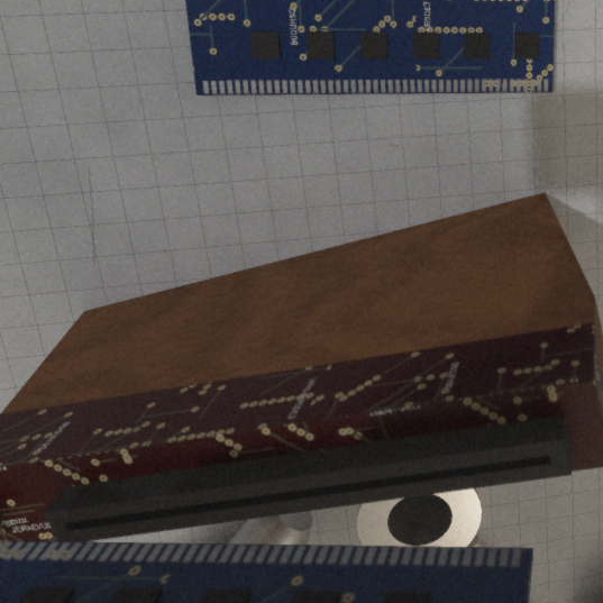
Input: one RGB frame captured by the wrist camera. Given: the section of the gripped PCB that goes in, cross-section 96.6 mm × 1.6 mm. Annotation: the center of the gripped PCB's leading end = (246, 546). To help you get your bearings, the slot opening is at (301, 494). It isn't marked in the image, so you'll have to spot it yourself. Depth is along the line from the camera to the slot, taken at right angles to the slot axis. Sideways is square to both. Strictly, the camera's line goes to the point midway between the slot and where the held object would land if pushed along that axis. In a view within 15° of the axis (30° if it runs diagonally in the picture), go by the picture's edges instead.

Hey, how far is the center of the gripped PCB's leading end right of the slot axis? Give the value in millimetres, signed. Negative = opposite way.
-4.4

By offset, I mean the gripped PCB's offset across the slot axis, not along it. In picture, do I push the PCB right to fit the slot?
Yes

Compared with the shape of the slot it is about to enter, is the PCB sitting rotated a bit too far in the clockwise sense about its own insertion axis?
Yes

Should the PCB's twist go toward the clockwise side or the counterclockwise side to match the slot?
counterclockwise

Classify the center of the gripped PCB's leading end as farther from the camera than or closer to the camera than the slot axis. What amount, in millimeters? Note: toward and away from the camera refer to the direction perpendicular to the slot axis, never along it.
2.8 mm closer

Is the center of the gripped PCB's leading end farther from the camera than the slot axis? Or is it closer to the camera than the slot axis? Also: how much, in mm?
2.8 mm closer

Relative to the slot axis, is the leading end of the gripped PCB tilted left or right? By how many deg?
0°

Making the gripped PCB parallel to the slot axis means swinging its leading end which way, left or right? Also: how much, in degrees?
0°

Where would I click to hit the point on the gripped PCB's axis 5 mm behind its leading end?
(234, 571)

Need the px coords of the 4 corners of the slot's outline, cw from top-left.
(74, 521), (538, 457), (540, 465), (78, 529)

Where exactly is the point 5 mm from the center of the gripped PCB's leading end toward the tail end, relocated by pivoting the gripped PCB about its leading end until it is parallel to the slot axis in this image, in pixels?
(234, 571)

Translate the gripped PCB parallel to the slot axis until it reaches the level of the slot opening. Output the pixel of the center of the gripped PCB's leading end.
(284, 475)
